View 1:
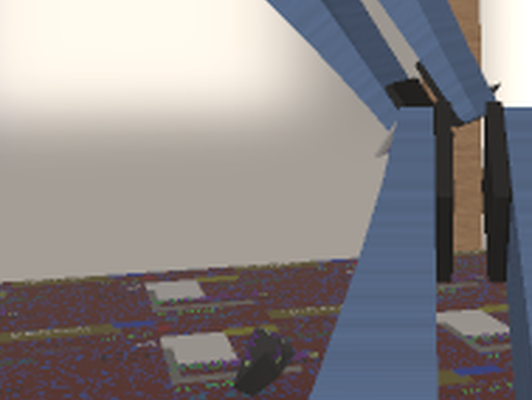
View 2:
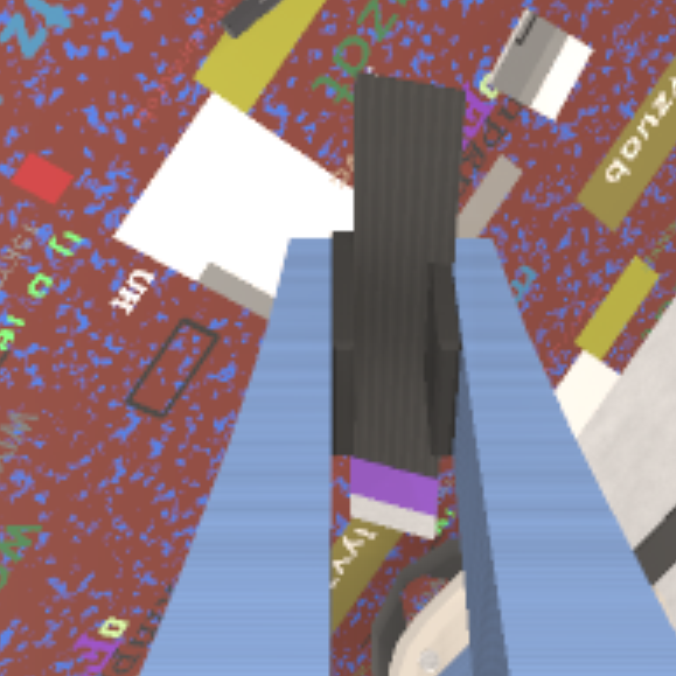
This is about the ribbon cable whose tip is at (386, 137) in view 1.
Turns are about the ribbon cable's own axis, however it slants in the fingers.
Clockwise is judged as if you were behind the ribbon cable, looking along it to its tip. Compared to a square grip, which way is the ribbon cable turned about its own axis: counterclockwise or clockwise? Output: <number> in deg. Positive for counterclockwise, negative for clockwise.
-19.5

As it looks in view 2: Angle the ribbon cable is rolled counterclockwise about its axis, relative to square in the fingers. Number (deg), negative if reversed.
-19.5

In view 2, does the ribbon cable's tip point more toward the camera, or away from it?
away

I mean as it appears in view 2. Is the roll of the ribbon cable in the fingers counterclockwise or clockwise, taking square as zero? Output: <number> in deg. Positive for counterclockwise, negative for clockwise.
-19.5

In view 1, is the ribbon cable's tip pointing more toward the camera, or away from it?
toward
